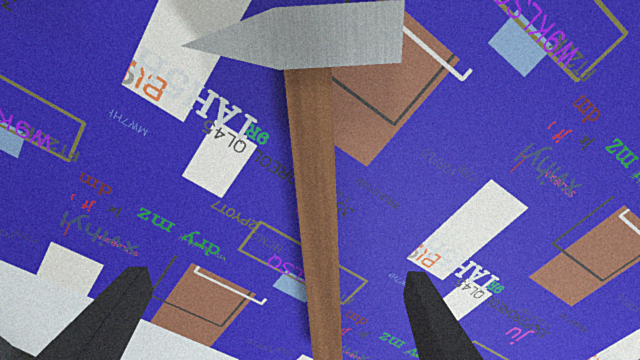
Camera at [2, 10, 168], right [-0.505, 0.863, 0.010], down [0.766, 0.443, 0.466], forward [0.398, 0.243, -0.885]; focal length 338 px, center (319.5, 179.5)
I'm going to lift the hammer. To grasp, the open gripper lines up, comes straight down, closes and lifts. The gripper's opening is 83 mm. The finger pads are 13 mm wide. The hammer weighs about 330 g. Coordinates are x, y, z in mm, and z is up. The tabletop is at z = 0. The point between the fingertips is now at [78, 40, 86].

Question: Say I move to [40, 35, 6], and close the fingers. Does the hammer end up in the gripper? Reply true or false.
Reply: true
